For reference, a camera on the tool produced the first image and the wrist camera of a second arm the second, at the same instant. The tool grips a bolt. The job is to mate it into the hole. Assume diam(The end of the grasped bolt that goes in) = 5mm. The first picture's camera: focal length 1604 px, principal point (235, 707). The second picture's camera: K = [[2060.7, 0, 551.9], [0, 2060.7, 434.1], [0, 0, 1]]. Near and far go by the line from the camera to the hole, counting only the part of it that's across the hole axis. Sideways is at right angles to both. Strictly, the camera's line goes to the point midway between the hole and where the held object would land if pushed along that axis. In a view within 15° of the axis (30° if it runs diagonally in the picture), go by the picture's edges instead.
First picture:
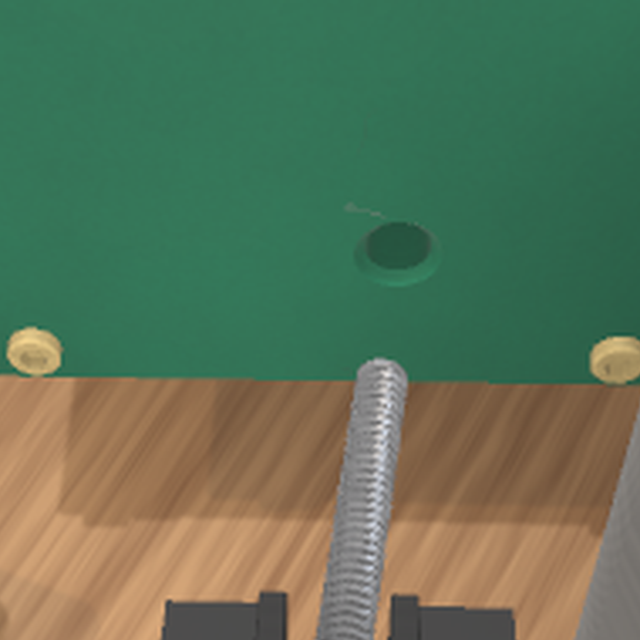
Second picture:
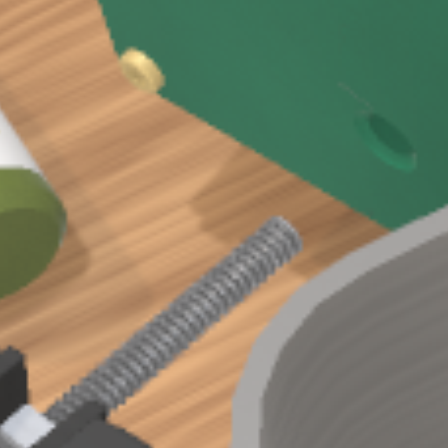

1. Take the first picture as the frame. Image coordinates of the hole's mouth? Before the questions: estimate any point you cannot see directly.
(398, 254)
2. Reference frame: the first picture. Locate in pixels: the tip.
(382, 376)
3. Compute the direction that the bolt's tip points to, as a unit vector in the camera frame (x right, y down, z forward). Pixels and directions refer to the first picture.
[0.15, -0.83, 0.53]
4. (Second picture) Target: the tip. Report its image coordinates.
(288, 232)
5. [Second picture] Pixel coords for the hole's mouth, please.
(385, 141)
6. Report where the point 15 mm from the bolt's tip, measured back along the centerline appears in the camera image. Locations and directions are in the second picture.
(186, 319)
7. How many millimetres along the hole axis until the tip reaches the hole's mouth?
15.4 mm
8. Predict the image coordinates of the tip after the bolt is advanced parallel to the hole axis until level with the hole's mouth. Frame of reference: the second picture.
(375, 134)
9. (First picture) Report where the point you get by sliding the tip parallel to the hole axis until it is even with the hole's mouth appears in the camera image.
(384, 254)
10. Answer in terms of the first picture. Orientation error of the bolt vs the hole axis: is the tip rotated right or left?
Right
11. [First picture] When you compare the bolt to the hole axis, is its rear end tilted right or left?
Left
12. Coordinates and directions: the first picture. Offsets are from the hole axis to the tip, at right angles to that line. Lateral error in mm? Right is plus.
-1.4 mm
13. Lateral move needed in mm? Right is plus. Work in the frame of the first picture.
1.4 mm
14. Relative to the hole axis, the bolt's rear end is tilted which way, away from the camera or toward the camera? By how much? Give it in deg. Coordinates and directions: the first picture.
Toward, 5°
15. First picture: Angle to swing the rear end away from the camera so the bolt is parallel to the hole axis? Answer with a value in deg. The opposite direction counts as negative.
5
